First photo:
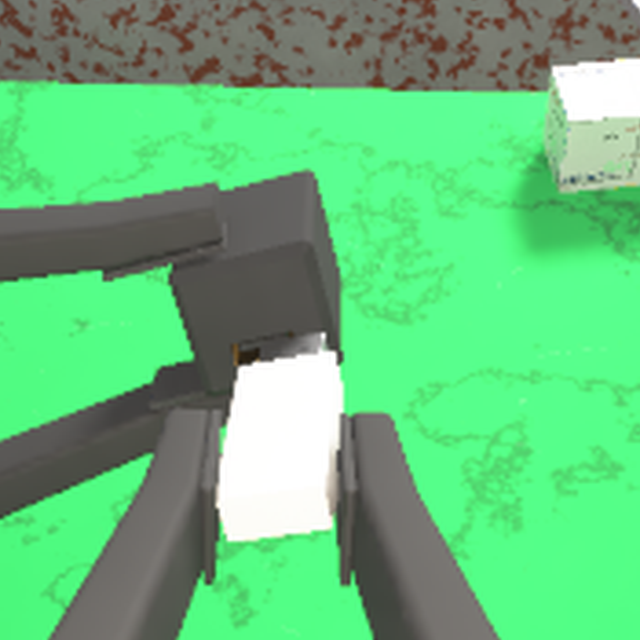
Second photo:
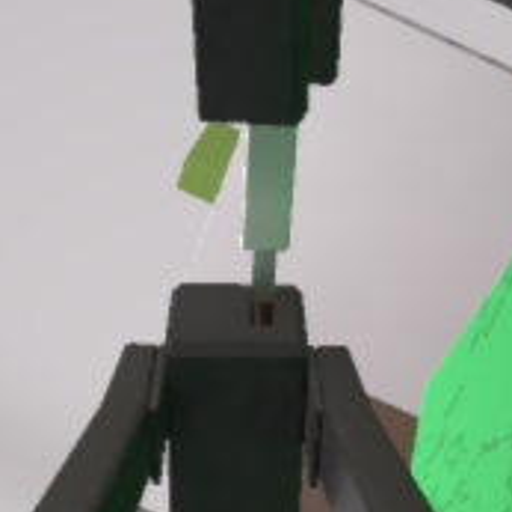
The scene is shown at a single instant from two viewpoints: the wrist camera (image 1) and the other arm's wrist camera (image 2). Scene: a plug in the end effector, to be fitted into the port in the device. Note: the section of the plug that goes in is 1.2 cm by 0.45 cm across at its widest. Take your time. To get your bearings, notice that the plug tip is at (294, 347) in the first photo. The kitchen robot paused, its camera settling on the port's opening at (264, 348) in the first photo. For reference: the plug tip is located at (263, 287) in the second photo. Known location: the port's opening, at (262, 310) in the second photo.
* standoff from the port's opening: 1.9 mm
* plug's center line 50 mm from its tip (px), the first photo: (276, 501)
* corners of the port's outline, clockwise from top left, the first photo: (230, 344), (292, 330), (299, 353), (237, 367)
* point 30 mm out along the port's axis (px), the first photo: (256, 427)

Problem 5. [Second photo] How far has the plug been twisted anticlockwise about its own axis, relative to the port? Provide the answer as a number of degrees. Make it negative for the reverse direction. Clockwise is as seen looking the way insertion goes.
-3
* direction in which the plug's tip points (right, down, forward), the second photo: [-0.02, 0.81, 0.58]
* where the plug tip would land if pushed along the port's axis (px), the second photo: (262, 296)
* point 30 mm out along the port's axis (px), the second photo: (266, 158)
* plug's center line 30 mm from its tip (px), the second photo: (271, 139)

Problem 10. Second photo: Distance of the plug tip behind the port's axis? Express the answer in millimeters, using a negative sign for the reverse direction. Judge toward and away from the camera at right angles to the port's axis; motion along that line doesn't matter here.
5.9

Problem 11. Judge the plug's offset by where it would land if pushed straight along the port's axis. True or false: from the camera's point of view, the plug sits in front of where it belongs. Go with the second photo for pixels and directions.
False

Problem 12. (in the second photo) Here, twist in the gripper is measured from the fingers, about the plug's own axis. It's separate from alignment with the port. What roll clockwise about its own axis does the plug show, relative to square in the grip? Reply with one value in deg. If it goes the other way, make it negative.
-13
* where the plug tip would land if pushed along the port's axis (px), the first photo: (294, 343)

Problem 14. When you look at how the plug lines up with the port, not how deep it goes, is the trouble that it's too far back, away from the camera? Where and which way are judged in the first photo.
No

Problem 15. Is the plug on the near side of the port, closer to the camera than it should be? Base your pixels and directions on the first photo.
Yes
